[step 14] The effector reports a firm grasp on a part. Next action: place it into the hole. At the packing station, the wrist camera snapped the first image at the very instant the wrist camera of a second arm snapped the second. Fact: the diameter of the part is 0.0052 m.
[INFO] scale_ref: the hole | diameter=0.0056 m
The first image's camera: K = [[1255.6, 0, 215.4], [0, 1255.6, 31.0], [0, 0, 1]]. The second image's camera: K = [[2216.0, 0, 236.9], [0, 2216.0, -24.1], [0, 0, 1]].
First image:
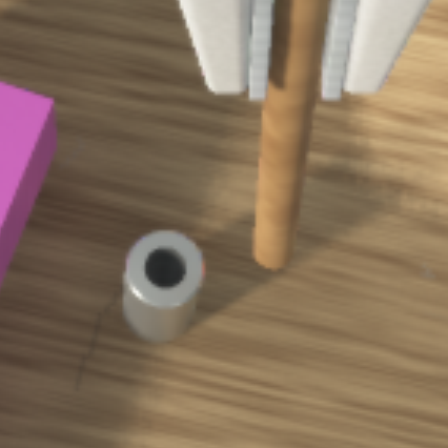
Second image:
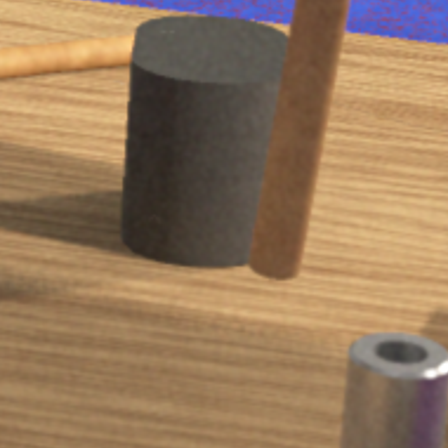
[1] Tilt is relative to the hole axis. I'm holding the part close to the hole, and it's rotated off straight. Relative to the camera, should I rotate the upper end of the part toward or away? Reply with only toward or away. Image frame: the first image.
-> toward
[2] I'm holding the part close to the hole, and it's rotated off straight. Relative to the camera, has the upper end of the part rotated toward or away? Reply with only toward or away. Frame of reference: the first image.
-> away
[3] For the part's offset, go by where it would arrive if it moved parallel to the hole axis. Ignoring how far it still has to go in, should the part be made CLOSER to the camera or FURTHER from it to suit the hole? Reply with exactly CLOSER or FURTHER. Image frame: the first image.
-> CLOSER
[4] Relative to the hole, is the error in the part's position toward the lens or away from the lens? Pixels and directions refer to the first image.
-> Away from the lens
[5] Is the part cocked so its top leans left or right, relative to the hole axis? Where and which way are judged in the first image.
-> left
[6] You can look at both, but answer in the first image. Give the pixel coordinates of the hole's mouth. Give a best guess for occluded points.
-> (165, 267)
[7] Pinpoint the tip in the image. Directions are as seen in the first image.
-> (273, 249)
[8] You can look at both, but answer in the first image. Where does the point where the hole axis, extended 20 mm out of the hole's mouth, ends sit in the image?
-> (173, 222)
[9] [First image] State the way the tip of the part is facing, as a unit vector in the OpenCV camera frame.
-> [0.00, 0.52, 0.85]
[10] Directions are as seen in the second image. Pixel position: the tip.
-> (274, 267)
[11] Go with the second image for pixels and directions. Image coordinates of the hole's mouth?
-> (400, 352)
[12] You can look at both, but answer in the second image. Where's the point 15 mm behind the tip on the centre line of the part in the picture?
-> (299, 129)
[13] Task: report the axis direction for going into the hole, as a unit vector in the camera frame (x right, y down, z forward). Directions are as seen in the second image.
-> [-0.07, 0.97, 0.25]
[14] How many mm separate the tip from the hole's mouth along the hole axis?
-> 8.3 mm
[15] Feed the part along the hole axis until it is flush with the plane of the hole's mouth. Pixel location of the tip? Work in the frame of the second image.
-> (267, 345)
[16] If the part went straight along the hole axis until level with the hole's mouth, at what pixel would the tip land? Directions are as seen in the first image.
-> (265, 267)
